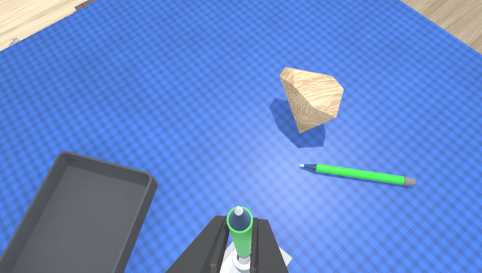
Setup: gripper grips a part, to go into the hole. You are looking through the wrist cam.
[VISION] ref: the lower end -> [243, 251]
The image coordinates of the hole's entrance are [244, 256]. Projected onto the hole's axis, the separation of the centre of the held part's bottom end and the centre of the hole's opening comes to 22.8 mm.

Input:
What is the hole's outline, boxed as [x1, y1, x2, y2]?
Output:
[236, 248, 251, 264]
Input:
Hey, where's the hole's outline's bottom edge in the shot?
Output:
[244, 264]
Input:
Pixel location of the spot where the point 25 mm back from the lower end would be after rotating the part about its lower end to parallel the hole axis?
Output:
[243, 246]
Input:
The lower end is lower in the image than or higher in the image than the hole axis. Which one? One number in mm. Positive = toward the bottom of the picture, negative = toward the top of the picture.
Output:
-1.6
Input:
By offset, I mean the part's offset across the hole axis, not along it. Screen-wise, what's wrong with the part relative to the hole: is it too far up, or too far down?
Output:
It's too far up on the screen.
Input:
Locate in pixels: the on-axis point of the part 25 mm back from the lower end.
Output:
[243, 246]
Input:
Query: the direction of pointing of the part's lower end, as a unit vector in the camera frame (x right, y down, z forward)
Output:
[0.02, 0.43, 0.90]
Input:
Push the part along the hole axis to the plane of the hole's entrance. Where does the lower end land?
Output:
[244, 254]
